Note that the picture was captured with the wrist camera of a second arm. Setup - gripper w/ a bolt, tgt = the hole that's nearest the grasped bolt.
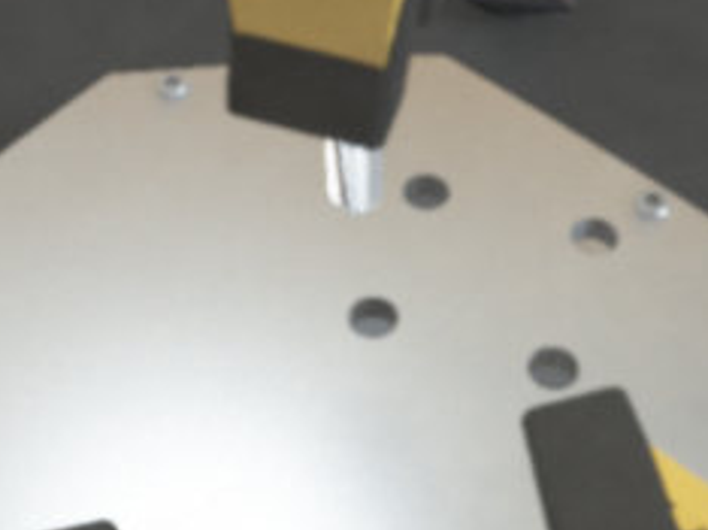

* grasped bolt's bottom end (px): (356, 192)
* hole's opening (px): (372, 317)
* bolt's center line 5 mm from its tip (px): (356, 169)
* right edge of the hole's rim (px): (399, 316)
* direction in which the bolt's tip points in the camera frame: [0.06, 0.37, 0.93]
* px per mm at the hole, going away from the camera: 6.4
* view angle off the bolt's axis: 29 degrees
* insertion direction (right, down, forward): [0.06, 0.56, 0.83]
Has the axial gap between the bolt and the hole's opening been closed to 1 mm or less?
no
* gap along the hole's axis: 25 mm
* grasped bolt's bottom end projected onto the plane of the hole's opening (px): (359, 322)
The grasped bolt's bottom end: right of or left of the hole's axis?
left
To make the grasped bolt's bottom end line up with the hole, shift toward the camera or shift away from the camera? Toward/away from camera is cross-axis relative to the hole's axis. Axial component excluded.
away
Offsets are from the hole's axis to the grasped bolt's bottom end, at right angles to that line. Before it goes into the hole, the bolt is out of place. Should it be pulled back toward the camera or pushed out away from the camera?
Pushed out
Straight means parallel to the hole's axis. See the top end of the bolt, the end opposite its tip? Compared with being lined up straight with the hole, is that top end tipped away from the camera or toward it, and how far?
Toward the camera, 12 degrees.
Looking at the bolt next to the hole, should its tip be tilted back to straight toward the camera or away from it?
Its tip should be tilted back toward the camera.
